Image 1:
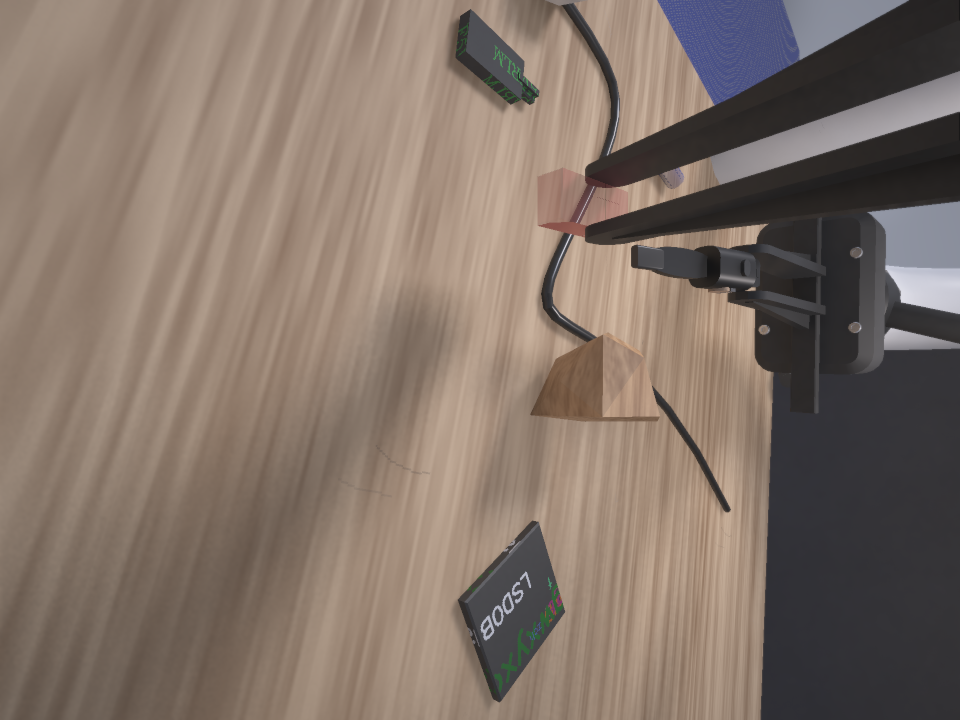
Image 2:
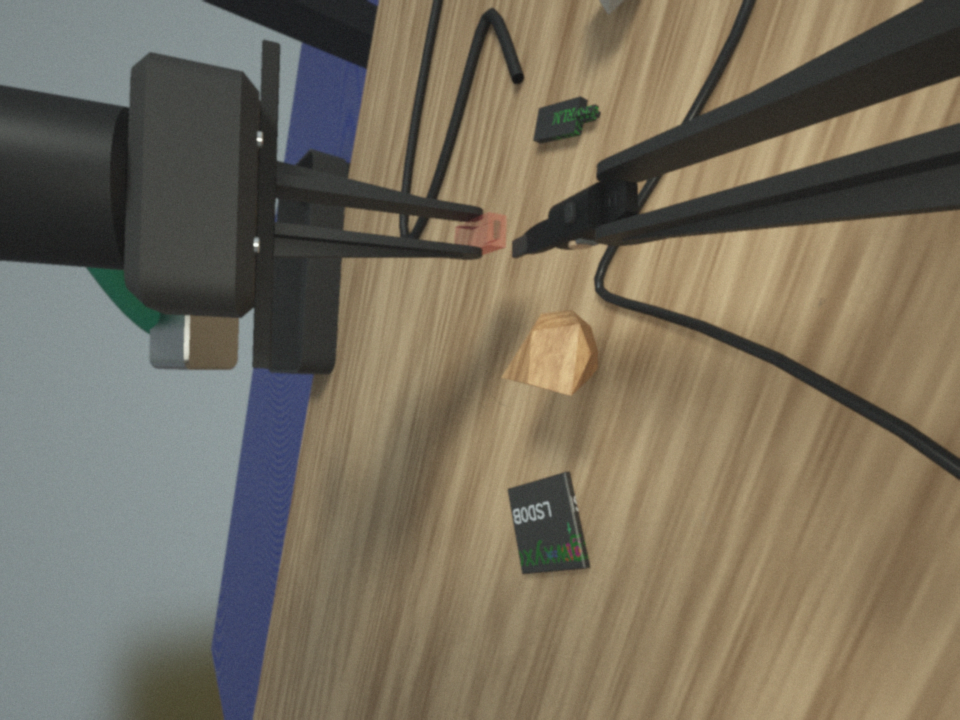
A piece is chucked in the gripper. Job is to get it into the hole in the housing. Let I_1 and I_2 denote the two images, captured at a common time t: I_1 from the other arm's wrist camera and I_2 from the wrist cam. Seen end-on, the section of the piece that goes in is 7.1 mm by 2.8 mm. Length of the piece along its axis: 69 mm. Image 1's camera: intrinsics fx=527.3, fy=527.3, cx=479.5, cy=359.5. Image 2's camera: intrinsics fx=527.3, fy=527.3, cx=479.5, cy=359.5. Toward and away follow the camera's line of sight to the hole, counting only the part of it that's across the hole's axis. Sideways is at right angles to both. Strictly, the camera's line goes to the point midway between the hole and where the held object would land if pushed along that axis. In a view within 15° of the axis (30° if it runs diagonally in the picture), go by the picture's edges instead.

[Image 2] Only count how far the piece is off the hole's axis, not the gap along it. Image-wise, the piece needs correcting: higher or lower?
Higher
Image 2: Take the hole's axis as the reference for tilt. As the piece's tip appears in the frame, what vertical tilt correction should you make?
Tip tilted up
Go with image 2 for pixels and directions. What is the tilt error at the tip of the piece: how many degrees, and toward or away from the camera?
7° away from the camera
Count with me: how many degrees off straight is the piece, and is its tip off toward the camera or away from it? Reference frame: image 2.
7 degrees, away from the camera.
